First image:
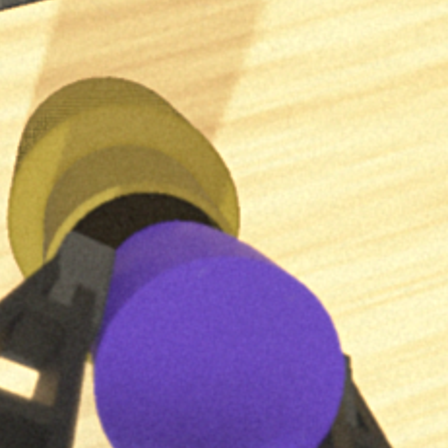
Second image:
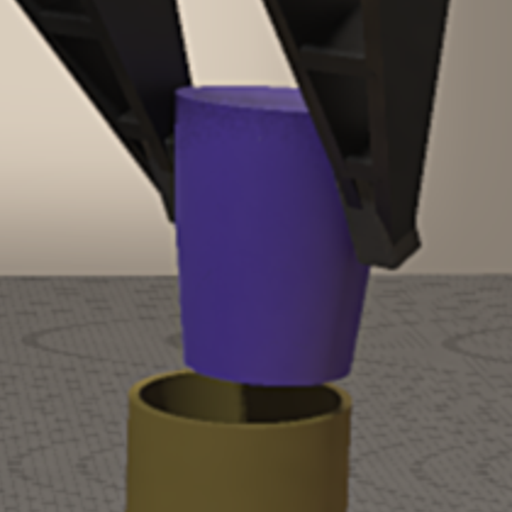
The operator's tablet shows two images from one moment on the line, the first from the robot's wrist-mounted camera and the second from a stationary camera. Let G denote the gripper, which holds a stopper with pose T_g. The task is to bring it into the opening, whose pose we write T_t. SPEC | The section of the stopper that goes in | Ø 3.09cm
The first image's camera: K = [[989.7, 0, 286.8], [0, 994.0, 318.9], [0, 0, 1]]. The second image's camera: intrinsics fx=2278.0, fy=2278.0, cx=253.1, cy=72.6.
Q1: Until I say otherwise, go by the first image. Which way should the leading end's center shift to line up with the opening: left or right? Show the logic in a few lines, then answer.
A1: Leading end at (177, 298), opening at (147, 283)
Gap along the axis ≈ 5.6 mm
Pushed straight in, it lands at (173, 288)
Its miss has a component of 22.6 px right
Scale that way ≈ 5.86 px/mm
Offset = 22.6 / 5.86 = 3.9 mm
=> left

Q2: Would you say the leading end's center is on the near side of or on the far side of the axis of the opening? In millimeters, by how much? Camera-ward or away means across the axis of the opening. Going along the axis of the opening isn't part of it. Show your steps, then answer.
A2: The first image: leading end at (177, 298), opening at (147, 283)
The second image: leading end at (267, 365), opening at (240, 395)
Let g be the gap along the axis, d the offset away from the first image's camera, and s the offset to the right in the first image
s ≈ 3.9 mm
In the first image it looks 3.9 mm out along the axis: 0.29 g + 0.96 d - 0.04 s = 3.9
In the second image it looks 4.8 mm out along the axis: 0.96 g - 0.26 d + 0.02 s = 4.8
Solving: g = 5.6 mm, d = 2.5 mm
=> far side, 2.5 mm

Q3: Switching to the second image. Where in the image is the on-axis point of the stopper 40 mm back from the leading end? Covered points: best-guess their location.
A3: (283, 107)

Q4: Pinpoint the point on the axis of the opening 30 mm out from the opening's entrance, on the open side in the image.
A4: (246, 205)

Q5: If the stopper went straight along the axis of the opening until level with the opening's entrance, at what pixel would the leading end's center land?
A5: (266, 400)
